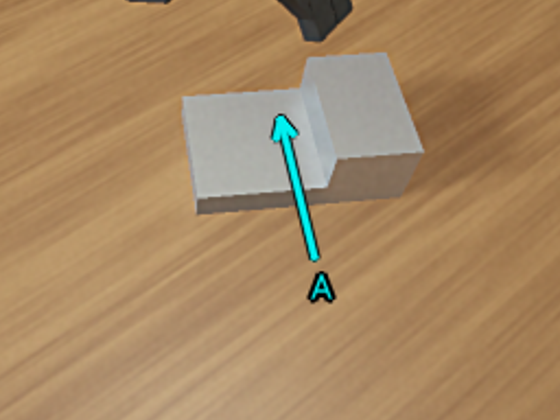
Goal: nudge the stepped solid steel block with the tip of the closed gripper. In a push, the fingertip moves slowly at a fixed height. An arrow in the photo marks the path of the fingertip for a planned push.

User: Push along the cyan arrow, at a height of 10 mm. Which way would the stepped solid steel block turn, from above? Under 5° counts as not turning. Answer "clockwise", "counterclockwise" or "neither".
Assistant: clockwise
